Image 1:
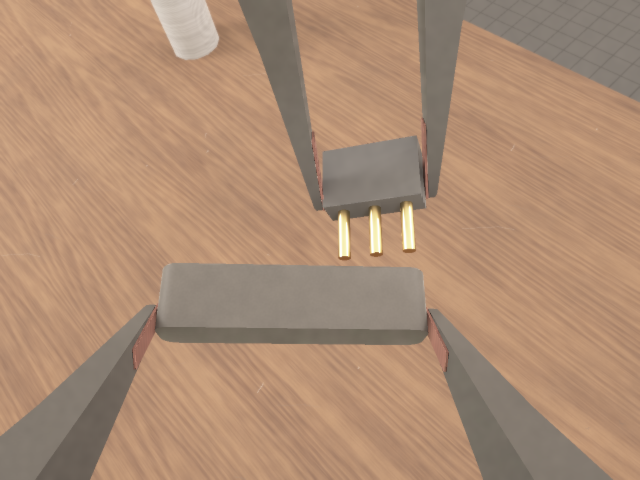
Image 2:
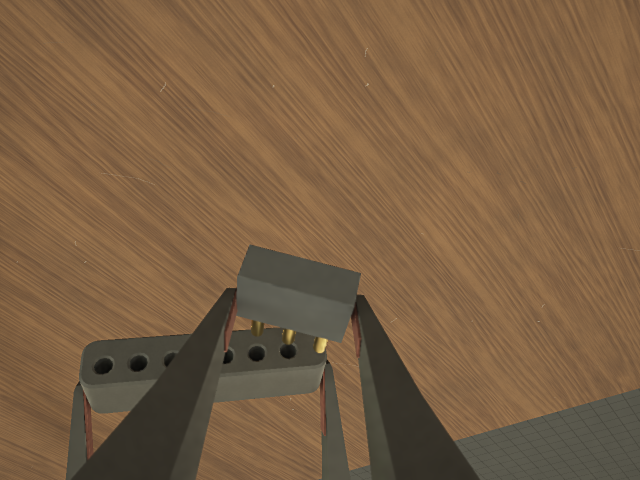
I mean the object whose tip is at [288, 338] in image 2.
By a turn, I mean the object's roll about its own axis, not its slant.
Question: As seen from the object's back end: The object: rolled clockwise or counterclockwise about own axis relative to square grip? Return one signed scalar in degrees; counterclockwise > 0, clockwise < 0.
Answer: -11

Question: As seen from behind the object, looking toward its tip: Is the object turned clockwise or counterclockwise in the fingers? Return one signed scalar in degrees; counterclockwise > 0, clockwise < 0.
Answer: -11

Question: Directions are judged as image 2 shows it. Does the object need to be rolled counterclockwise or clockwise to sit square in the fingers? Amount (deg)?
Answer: Counterclockwise, 11 degrees

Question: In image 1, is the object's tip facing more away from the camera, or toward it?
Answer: Toward

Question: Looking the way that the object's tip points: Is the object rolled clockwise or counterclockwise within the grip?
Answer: Clockwise
